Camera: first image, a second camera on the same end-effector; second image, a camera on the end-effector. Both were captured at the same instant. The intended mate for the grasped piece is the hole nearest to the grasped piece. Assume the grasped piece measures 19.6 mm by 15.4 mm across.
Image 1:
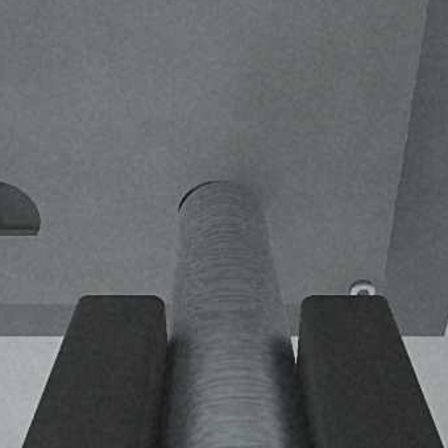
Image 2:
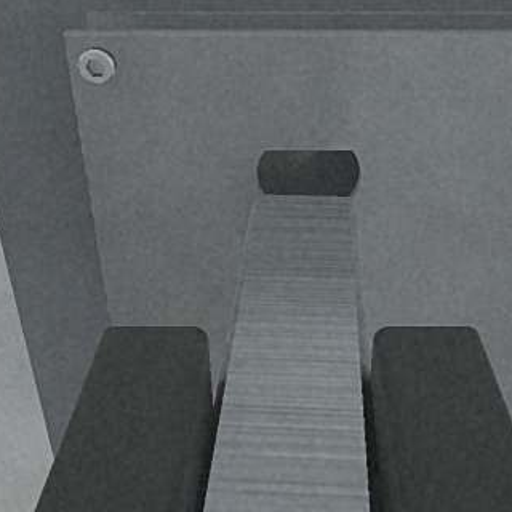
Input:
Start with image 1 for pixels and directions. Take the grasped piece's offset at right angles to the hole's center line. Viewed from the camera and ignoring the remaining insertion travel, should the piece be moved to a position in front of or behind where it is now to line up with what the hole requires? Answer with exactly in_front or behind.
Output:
behind
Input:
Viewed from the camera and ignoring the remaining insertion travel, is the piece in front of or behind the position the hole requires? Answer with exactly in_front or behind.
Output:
in_front
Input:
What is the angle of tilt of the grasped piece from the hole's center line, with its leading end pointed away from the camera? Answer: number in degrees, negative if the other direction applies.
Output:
2.0
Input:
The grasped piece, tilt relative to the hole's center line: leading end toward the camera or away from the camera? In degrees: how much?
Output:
2.0° away
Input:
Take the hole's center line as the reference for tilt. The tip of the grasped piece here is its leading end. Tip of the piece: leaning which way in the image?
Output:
Left
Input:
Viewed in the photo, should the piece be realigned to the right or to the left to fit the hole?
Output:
Left
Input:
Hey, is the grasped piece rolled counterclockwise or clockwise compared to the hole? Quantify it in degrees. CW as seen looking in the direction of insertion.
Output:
0.0°
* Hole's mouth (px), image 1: (218, 216)
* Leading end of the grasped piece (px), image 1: (222, 220)
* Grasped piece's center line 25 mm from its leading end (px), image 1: (226, 297)
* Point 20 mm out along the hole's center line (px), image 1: (216, 271)
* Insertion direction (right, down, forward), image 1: [0.00, -0.43, 0.90]
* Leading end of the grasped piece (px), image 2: (303, 221)
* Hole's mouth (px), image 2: (308, 177)
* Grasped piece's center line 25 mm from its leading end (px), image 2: (298, 321)
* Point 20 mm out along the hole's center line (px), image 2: (311, 237)
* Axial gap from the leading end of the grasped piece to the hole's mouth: 8.4 mm
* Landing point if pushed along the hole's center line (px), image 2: (302, 197)
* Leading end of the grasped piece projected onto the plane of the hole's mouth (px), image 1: (222, 200)
